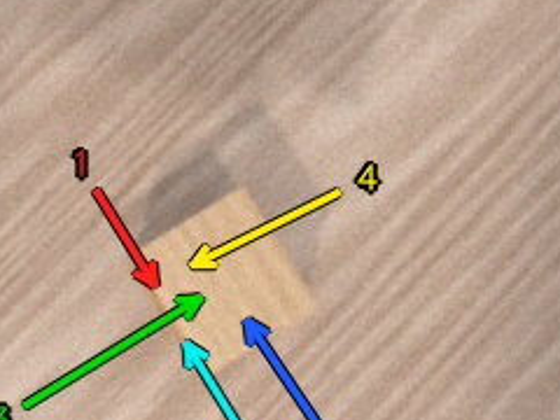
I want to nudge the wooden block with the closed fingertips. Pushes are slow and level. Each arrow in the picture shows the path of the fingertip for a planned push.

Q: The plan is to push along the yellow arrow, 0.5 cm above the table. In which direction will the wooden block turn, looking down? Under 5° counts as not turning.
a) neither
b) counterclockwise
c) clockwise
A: b
